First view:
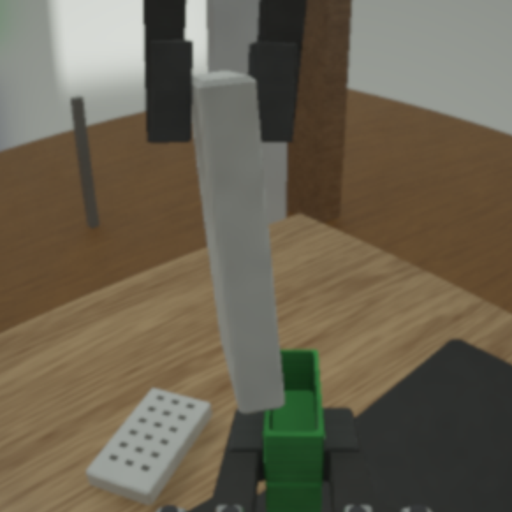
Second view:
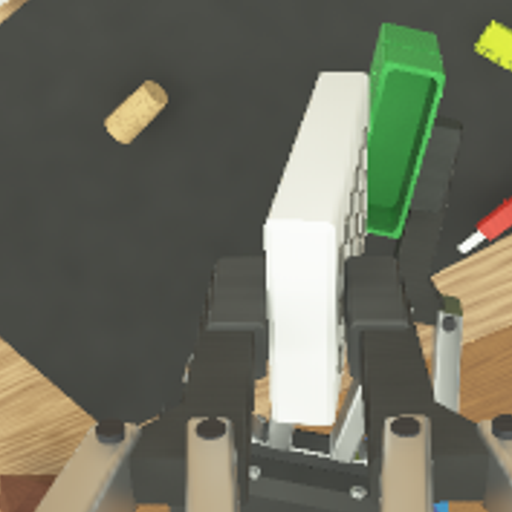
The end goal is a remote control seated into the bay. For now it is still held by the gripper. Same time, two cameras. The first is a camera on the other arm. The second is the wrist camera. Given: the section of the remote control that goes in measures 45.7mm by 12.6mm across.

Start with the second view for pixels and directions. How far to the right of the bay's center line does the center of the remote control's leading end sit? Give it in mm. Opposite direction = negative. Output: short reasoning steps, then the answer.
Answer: Leading end at (344, 152), bay at (392, 153)
Gap along the axis ≈ 5.5 mm
Pushed straight in, it lands at (344, 144)
Its miss has a component of 48.1 px to the left
Scale that way ≈ 3.76 px/mm
Offset = 48.1 / 3.76 = 12.8 mm
=> -12.8
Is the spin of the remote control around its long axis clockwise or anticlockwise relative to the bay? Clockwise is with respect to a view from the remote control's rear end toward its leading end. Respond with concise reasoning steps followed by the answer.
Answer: Across its leading end, its midline runs from (325, 152) to (362, 153)
Matched to the bay, that would run from (325, 148) to (362, 157)
So it's rolled about 12° anticlockwise
=> Anticlockwise
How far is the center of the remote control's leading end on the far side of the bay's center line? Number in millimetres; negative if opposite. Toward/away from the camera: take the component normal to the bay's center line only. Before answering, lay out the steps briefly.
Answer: The second view: leading end at (344, 152), bay at (392, 153)
The first view: leading end at (250, 372), bay at (293, 387)
Let g be the gap along the axis, d the offset away from the second view's camera, and s the offset to the right in the second view
s ≈ -12.8 mm
In the second view it looks -0.9 mm out along the axis: 0.39 g + 0.92 d + 0.06 s = -0.9
In the first view it looks 4.5 mm out along the axis: 0.85 g - 0.51 d + 0.12 s = 4.5
Solving: g = 5.6 mm, d = -2.5 mm
=> -2.5
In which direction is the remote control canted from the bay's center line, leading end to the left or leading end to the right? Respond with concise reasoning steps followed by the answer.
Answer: Leading end at (344, 152)
50 mm back along its center line: (322, 242)
If it were straight, that would be at (338, 243)
The difference has a component of 16.2 px to the left
At about 4.63 px/mm, that's 16.2 / 4.63 = 3.5 mm
Its rear end leans asin(3.5 / 50) = 4° that way, so its leading end points to the right
=> Right
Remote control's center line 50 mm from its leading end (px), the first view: (230, 209)
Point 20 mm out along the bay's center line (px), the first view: (293, 327)
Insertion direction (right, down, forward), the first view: [0.00, 0.84, 0.55]
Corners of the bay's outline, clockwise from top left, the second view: (388, 67), (439, 79), (396, 234), (348, 224)
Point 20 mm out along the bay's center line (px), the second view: (394, 185)
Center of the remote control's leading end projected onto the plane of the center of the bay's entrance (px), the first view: (250, 387)
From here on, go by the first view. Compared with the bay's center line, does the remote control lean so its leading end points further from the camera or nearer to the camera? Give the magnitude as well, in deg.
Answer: Further, 1°
